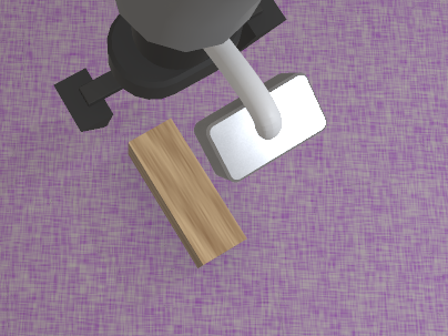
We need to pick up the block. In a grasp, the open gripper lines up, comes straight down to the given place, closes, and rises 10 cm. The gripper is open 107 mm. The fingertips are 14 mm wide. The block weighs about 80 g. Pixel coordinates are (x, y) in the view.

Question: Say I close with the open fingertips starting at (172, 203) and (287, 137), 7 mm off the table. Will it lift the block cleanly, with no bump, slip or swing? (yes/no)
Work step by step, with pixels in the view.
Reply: Way in: a finger hits the block at (169, 189).
Answer: no
